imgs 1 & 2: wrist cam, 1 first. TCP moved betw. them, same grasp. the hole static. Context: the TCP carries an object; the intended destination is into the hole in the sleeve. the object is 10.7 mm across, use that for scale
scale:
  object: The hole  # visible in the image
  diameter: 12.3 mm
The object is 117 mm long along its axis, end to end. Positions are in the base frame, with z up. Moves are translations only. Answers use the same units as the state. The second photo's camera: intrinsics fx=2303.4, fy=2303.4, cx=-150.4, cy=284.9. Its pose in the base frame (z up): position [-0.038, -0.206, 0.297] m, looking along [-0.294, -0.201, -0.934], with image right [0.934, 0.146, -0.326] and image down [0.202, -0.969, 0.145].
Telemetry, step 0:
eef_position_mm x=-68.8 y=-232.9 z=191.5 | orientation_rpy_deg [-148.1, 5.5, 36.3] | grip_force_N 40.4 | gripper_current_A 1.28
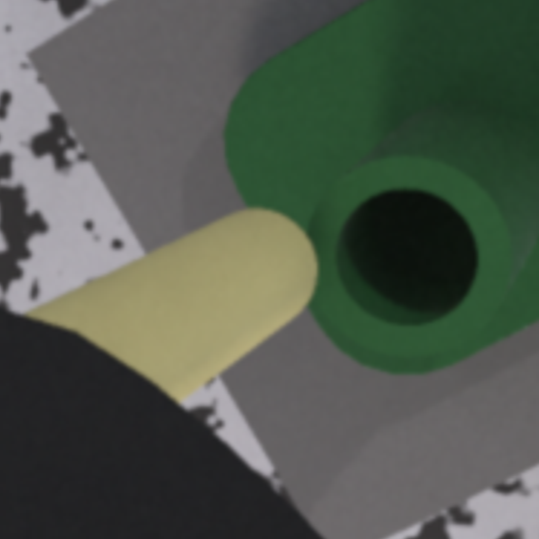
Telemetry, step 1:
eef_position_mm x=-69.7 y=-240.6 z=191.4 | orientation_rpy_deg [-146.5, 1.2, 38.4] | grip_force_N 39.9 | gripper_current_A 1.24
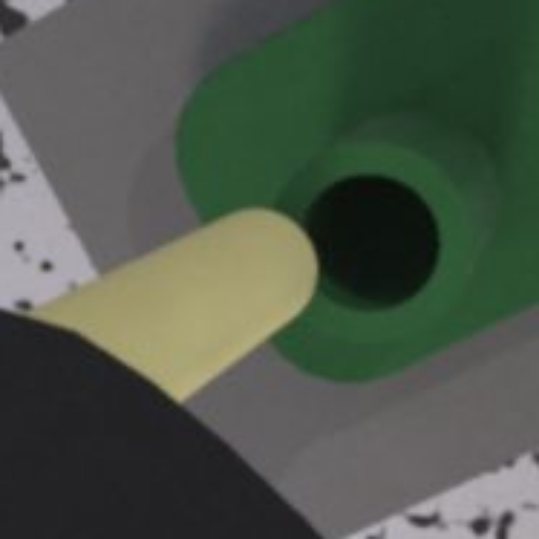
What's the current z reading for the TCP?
191.4

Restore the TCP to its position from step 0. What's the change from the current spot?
x=0.9 y=7.7 z=0.1
